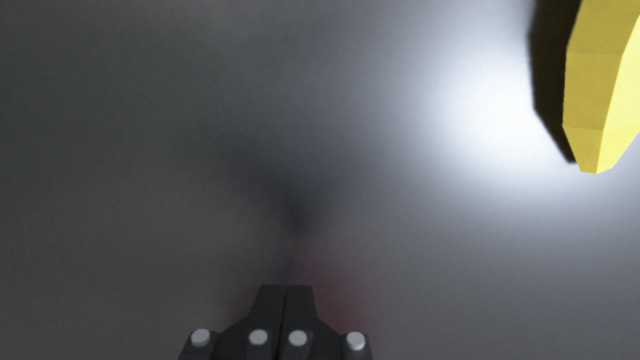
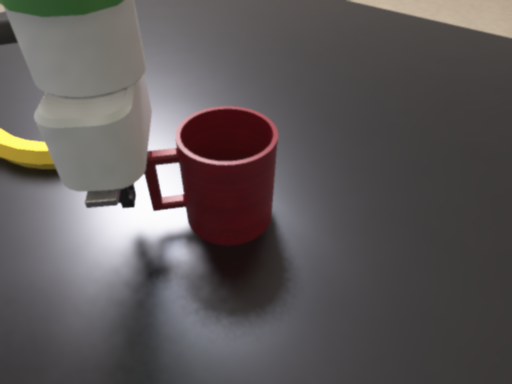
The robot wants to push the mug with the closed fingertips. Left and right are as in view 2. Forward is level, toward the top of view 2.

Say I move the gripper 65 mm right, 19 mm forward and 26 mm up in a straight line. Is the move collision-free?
No
